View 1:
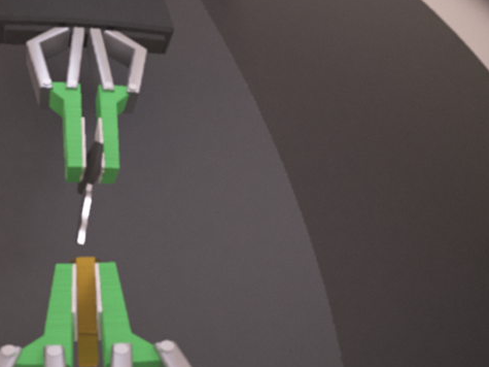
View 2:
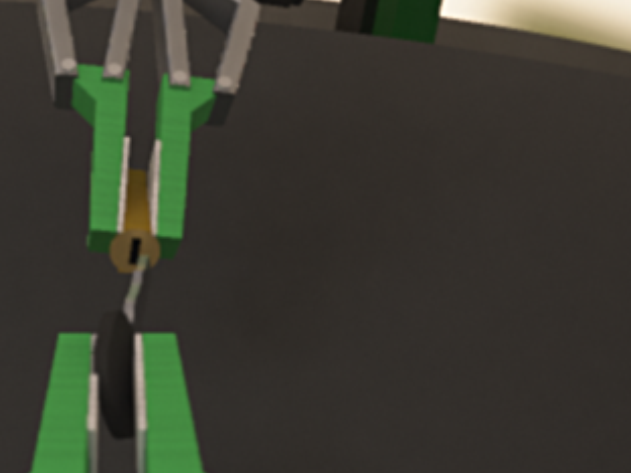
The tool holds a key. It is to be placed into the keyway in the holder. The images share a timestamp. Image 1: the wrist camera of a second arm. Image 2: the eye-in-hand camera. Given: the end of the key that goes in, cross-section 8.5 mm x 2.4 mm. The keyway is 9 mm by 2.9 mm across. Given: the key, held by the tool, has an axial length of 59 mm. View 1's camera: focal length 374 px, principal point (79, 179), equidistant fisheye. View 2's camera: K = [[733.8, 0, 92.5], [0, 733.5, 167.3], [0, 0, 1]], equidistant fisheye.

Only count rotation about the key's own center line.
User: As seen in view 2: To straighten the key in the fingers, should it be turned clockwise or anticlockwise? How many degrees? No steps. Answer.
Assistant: clockwise, 15 degrees
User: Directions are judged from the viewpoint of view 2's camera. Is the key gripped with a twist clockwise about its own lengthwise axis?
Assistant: no
